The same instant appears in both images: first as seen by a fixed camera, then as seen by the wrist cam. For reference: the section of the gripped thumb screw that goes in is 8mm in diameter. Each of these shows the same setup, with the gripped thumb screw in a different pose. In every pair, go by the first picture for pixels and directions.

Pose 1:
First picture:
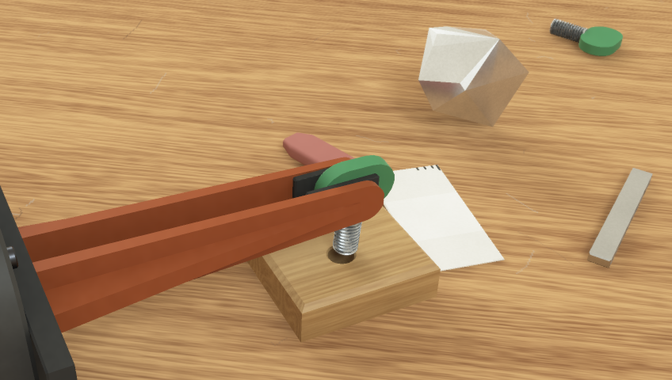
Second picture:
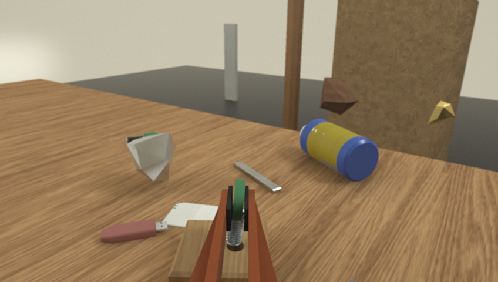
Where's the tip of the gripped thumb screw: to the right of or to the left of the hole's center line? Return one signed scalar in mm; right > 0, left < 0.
1
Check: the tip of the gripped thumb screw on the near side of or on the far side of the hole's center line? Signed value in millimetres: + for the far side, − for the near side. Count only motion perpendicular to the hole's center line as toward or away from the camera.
2
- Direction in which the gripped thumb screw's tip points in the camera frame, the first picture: [-0.10, 0.75, 0.65]

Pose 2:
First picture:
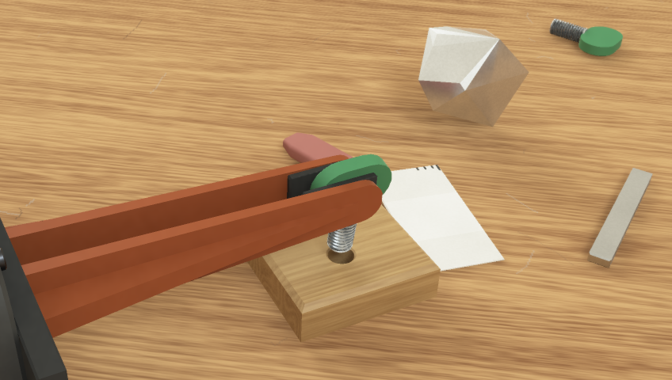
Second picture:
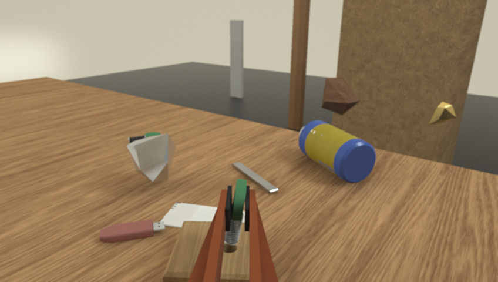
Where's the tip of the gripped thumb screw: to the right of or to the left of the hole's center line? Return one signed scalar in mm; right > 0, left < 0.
-1
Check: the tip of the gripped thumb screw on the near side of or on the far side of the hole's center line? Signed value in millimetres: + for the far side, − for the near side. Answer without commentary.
-1
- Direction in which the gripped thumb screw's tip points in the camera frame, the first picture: [-0.13, 0.71, 0.69]

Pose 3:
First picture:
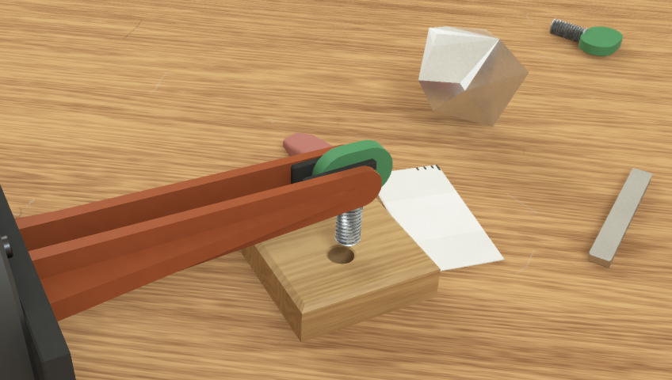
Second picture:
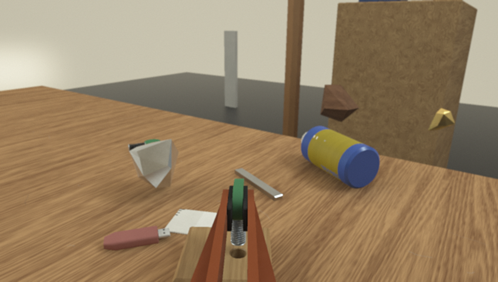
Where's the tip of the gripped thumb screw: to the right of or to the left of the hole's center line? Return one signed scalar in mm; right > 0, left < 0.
2
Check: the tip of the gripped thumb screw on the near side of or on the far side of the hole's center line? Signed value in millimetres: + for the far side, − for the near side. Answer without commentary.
1
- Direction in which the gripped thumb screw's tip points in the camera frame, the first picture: [-0.05, 0.81, 0.58]
